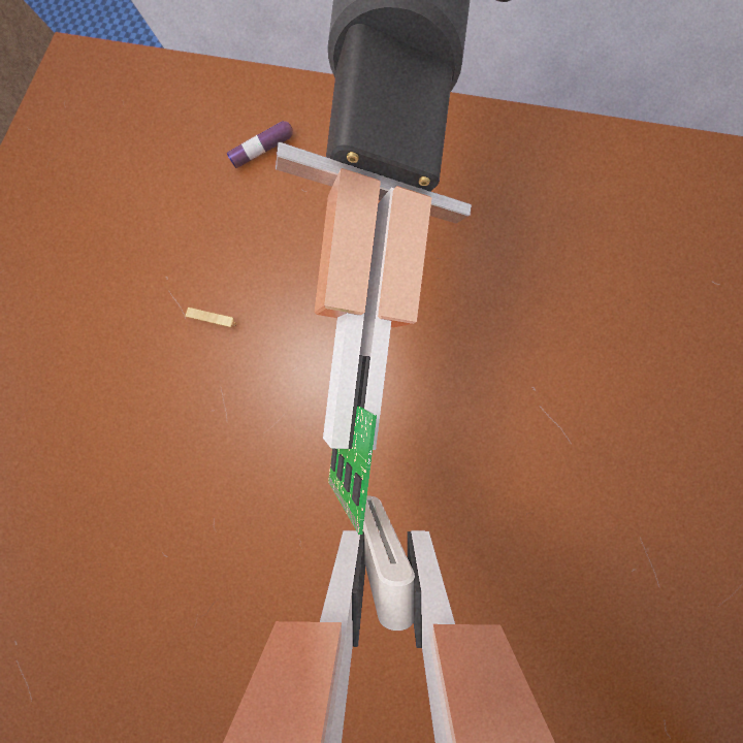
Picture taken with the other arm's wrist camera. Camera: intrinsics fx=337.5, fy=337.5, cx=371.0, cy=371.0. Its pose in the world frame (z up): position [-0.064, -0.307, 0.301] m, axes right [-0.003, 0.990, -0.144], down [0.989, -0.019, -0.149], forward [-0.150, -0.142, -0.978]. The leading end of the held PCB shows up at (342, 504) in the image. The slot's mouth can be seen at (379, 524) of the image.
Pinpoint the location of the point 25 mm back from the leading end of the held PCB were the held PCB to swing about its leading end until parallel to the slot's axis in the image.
(342, 451)

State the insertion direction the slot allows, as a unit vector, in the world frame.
[0.98, -0.02, -0.18]

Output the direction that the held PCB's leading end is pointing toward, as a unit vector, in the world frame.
[0.98, -0.14, -0.14]

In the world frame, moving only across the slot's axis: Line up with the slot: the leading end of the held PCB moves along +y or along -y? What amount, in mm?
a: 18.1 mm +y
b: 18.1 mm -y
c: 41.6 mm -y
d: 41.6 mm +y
a

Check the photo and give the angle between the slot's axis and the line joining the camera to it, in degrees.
63.6°

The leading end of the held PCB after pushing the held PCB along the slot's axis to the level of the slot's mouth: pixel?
(342, 516)

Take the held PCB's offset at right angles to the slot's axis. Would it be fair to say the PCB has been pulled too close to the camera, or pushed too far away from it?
pushed

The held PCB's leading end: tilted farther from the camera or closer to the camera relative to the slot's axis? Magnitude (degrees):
closer, 1.0°

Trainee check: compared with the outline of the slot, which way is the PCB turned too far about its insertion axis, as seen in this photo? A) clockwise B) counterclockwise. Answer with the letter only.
B

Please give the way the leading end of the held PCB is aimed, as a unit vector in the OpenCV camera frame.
[-0.12, 0.99, 0.01]

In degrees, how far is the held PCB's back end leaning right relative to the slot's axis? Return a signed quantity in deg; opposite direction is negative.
+7.2

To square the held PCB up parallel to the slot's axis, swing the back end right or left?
left

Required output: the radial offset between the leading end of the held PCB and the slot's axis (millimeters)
19.0 mm
